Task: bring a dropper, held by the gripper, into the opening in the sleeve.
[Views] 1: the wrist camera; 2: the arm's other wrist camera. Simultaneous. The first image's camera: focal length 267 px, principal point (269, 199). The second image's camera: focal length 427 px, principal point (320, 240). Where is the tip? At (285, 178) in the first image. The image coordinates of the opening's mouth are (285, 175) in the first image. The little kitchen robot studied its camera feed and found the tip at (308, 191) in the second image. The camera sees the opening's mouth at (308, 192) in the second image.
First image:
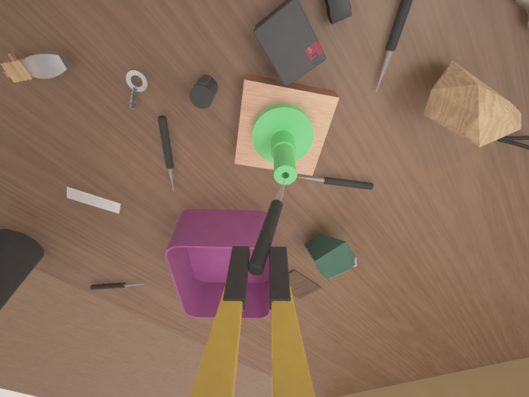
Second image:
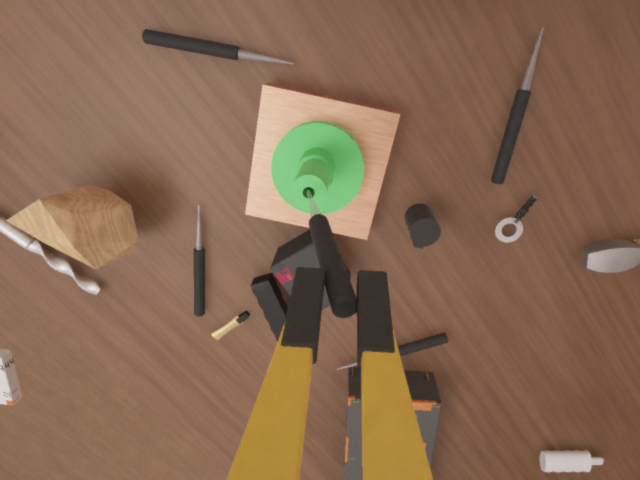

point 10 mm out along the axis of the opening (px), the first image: (286, 182)
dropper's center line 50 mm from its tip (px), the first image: (272, 217)
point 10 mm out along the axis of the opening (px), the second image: (306, 199)
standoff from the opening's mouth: 2.5 mm
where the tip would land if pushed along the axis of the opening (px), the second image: (308, 189)
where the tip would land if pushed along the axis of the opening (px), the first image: (285, 177)
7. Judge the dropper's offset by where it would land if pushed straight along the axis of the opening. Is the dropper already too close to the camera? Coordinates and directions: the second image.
Yes
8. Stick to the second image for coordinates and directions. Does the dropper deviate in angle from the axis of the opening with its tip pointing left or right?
left
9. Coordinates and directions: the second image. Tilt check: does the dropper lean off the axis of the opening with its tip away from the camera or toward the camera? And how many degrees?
toward, 1 degree
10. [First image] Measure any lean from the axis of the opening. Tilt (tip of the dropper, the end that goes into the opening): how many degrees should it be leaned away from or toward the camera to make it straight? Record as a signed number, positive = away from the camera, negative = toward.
-6°
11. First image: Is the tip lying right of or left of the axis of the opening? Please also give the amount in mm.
left, 0.2 mm
